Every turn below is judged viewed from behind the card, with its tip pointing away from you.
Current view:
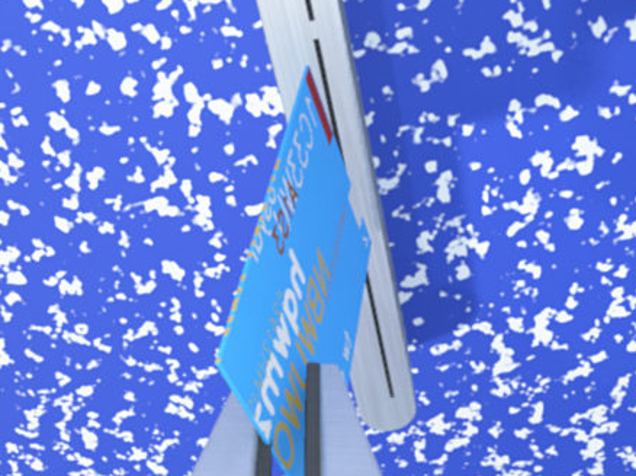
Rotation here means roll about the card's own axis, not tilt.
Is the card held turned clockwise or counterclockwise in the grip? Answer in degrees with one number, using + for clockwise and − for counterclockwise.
-21
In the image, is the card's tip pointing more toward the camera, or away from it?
away
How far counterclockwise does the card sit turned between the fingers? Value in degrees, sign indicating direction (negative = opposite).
+21
